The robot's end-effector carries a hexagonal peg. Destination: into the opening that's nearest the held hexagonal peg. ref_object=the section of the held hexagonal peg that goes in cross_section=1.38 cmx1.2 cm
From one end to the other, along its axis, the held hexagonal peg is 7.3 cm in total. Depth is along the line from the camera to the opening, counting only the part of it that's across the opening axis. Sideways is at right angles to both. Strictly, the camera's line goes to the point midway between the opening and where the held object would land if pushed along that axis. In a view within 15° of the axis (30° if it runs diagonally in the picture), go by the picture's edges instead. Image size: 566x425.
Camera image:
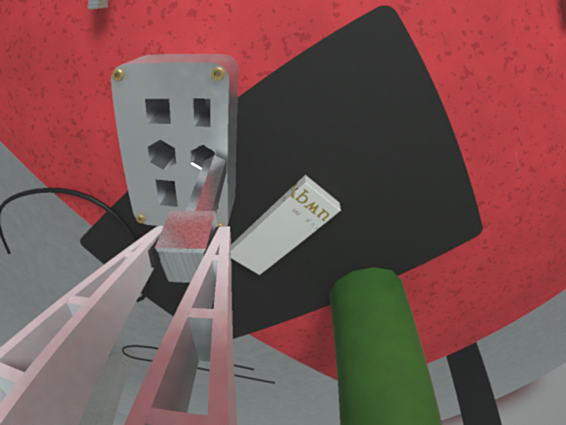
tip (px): x=215, y=165
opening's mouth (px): x=203, y=157
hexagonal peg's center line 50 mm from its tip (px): x=196, y=227
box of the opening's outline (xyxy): [191, 145, 215, 169]
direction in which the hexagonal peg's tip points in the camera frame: [0.00, -0.64, 0.77]
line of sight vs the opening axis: 31°
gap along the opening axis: 3 mm
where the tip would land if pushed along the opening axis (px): x=216, y=163
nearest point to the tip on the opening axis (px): x=202, y=159
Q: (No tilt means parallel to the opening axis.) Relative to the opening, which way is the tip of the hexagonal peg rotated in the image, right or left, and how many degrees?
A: Left, 3 degrees
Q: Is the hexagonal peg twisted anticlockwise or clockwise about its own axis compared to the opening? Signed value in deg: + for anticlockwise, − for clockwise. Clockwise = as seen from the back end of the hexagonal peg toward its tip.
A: 5
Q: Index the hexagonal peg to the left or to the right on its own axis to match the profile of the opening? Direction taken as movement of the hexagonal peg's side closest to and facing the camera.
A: right
